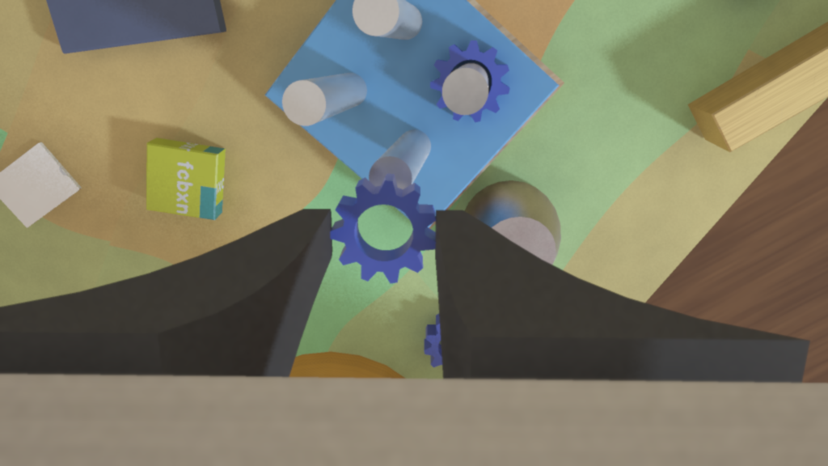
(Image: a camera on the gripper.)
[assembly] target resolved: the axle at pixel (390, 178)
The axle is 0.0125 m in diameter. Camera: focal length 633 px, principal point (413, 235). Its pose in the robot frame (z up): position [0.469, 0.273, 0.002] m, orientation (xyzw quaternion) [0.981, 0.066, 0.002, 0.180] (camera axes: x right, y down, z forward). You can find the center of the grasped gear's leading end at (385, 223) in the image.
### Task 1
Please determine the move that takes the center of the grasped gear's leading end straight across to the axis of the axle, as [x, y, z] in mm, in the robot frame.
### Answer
[-1.3, 11.2, -0.9]
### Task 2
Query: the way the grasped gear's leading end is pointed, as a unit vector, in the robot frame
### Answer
[0.00, -0.08, -1.00]
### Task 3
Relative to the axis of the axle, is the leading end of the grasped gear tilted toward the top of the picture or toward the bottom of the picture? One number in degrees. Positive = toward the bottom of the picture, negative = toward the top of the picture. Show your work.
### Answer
Leading end at (385, 223)
10 mm back along its center line: (383, 233)
If it were straight, that would be at (379, 233)
The difference has a component of 0.2 px toward the top of the picture
At about 3.66 px/mm, that's 0.2 / 3.66 = 0.1 mm
Its tail end leans asin(0.1 / 10) = 1° that way, so its leading end points toward the bottom of the picture
So: 1
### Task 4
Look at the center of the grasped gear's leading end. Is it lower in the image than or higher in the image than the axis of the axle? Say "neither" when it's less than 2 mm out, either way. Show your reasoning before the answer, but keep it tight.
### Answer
Leading end at (385, 223), axle at (390, 178)
Gap along the axis ≈ 8.1 mm
Pushed straight on, it lands at (390, 216)
Its miss has a component of 38.2 px toward the bottom of the picture
Scale that way ≈ 3.4 px/mm
Offset = 38.2 / 3.4 = 11.2 mm
So: Lower
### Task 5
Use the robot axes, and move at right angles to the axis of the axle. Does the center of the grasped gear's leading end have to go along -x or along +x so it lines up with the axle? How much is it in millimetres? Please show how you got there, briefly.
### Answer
Move right ≈ 0.2 mm, along [0.99, 0.14, 0.09]
Move toward the bottom of the picture ≈ -11.3 mm, along [0.13, -0.99, 0.08]
x: 0.2 × 0.99 + -11.3 × 0.13 = -1.3 mm
So: 1.3 mm -x
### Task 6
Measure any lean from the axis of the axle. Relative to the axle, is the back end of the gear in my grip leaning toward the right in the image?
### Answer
Yes
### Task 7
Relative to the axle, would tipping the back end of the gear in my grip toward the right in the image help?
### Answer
No
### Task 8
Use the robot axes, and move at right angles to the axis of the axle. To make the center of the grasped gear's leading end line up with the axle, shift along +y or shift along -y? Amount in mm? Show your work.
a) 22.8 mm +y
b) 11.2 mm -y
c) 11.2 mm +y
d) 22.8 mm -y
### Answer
Move right ≈ 0.2 mm, along [0.99, 0.14, 0.09]
Move toward the bottom of the picture ≈ -11.3 mm, along [0.13, -0.99, 0.08]
y: 0.2 × 0.14 + -11.3 × -0.99 = 11.2 mm
So: c
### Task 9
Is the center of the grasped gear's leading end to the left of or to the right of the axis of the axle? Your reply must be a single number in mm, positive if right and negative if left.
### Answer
-0.2
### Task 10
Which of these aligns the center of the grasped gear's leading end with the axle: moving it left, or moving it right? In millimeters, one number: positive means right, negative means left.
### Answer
0.2
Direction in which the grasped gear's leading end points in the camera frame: [0.01, -0.27, 0.96]
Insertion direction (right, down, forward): [0.11, -0.28, 0.95]
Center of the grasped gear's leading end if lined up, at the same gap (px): (386, 183)
